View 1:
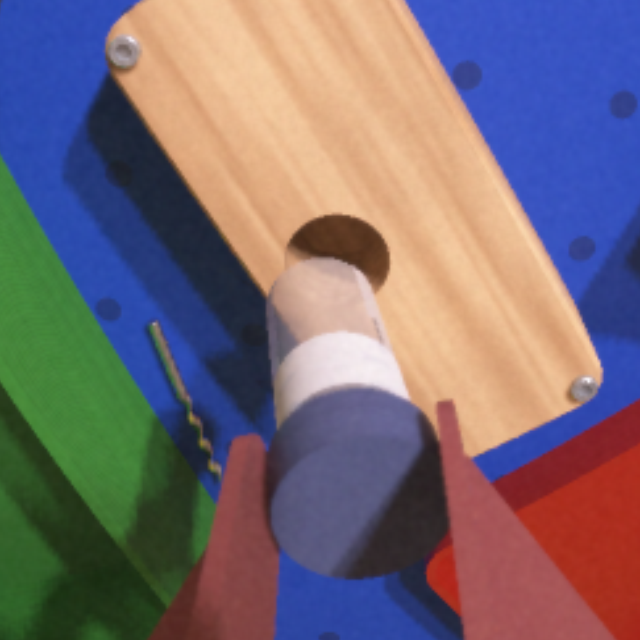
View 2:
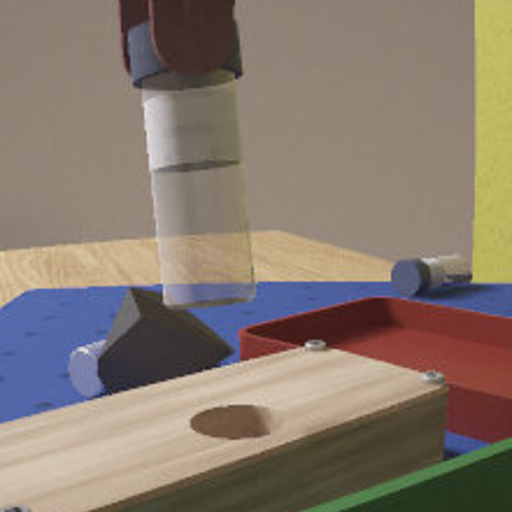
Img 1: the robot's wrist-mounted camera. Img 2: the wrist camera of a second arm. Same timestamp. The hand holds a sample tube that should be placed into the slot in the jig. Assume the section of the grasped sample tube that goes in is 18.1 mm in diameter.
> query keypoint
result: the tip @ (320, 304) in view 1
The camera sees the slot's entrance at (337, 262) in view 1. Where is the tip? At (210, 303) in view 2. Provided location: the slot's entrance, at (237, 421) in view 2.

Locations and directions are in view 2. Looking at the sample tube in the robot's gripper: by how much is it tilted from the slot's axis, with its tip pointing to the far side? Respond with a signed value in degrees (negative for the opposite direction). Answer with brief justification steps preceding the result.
If it were straight, the sample tube would be seen about 78° from end-on
It's seen about 85° from end-on
Its rear end leans 85 - 78 = 7° to the far side, so its tip points to the near side
Final answer: -7
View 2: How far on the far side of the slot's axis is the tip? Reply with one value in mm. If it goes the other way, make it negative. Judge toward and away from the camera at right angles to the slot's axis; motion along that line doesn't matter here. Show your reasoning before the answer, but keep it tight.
View 2: tip at (210, 303), slot at (237, 421)
View 1: tip at (320, 304), slot at (337, 262)
Let g be the gap along the axis, d the offset away from view 2's camera, and s the offset to the right in view 2
s ≈ -4.9 mm
In view 2 it looks 23.3 mm out along the axis: 0.94 g + 0.35 d + 0.01 s = 23.3
In view 1 it looks -2.7 mm across the axis (right is positive): 0.99 d - 0.1 s = -2.7
Solving: g = 26.0 mm, d = -3.2 mm
Final answer: -3.2
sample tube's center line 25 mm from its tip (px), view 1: (336, 380)
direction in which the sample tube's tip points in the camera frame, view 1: [-0.13, -0.29, 0.95]
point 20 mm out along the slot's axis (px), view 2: (235, 329)
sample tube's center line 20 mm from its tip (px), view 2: (200, 202)
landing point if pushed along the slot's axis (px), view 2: (214, 427)
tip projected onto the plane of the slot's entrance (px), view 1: (324, 237)
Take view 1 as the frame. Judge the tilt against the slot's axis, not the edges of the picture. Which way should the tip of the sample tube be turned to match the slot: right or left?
Right
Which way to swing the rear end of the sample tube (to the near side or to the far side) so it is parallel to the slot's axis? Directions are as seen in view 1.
far side
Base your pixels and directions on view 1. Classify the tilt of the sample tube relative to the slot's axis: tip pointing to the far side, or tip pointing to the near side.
far side
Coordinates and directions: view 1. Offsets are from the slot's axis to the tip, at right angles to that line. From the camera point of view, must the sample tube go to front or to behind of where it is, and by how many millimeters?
To behind, 5.2 mm
